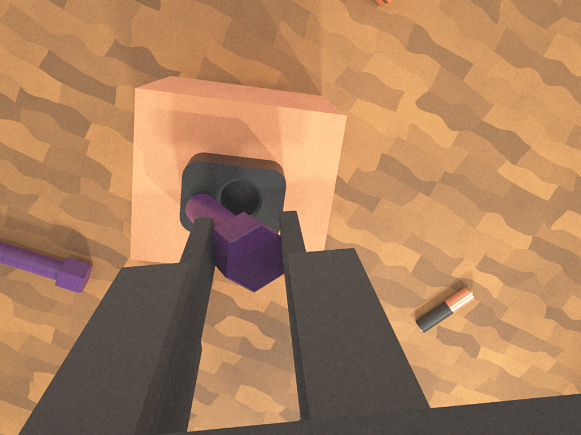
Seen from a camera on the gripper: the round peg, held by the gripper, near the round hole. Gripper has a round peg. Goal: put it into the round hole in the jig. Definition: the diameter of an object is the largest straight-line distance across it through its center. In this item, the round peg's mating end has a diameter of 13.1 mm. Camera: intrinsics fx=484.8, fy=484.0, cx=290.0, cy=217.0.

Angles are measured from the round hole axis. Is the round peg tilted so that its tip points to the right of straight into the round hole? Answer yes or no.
no
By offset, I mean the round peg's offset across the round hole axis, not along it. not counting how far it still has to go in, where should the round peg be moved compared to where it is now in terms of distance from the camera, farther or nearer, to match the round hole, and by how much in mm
nearer, 6.2 mm
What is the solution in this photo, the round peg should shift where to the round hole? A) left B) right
B
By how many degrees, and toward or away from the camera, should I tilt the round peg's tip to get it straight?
9 degrees, toward the camera.
